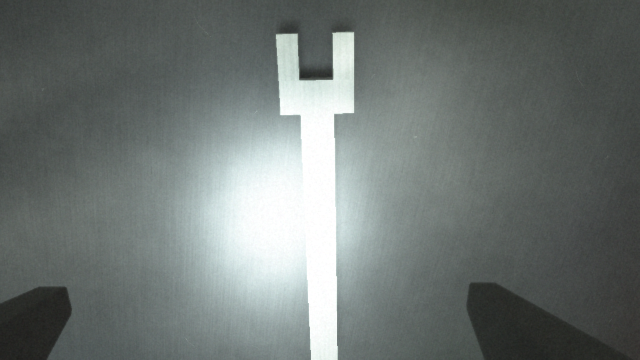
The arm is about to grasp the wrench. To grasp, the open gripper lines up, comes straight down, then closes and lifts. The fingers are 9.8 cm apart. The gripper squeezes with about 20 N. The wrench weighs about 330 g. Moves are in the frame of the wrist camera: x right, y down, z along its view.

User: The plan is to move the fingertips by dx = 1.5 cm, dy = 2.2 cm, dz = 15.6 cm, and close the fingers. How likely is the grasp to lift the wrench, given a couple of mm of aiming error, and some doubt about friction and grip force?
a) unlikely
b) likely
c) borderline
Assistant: b
